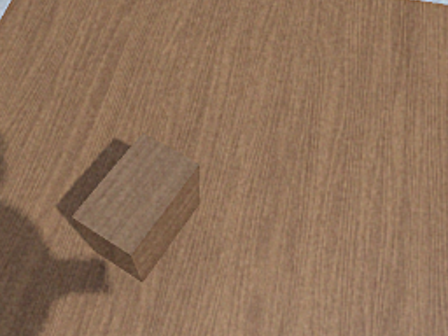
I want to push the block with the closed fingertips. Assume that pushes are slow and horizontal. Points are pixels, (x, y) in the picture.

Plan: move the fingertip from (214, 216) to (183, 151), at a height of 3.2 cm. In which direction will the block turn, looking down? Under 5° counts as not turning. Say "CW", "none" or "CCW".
CCW
